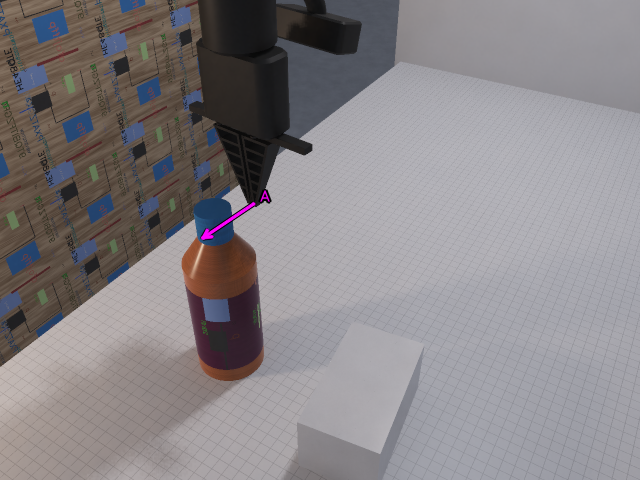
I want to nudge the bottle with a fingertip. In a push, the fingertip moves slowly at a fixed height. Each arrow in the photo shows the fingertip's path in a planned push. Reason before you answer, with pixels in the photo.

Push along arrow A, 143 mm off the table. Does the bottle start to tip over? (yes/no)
Center of mass: (224, 301)
Path: (253, 203) to (203, 237)
The push is 143 mm up, and the edge of the base is 29 mm past the center of mass.
Tipping takes table friction over about 0.2, and most tables have more.
Answer: yes
